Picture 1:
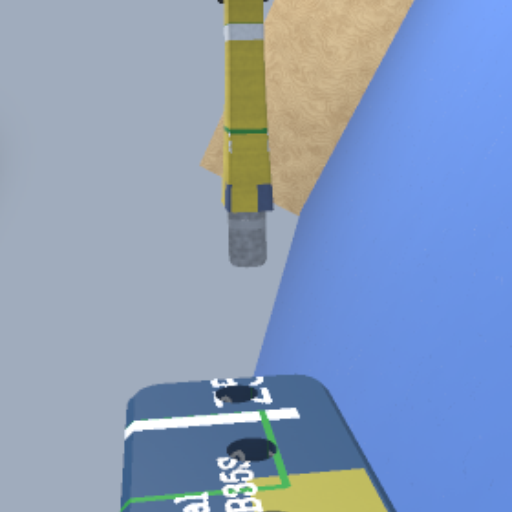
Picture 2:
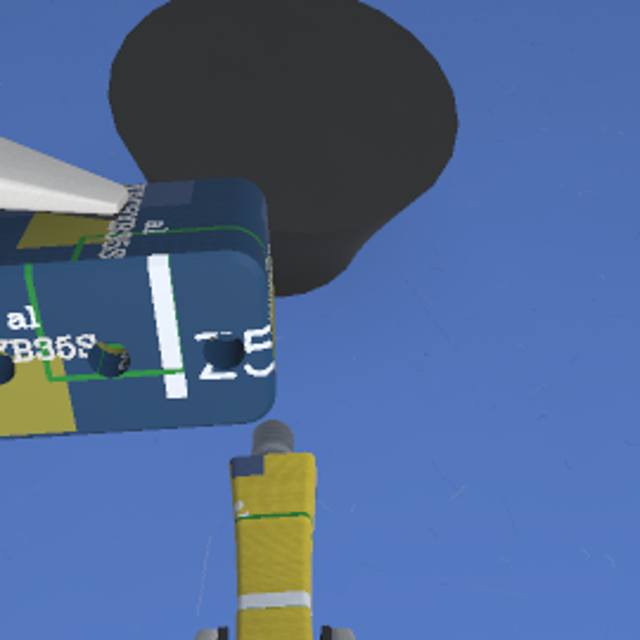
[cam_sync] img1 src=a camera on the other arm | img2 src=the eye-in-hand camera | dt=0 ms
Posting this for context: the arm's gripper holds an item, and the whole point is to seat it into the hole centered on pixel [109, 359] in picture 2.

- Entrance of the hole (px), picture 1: [251, 449]
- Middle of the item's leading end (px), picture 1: [247, 263]
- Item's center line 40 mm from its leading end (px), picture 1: [243, 34]
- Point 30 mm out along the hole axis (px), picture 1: [246, 261]
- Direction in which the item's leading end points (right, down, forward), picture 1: [0.02, 0.96, 0.28]
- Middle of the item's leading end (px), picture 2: [272, 434]
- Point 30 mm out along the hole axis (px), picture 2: [82, 457]
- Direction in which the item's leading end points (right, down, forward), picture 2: [-0.01, -0.47, 0.88]
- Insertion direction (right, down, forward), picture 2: [-0.01, -0.46, 0.89]
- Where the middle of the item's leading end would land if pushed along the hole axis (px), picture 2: [272, 365]
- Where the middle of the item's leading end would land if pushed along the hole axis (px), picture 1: [250, 374]
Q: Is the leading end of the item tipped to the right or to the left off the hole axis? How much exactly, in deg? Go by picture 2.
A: 0 deg
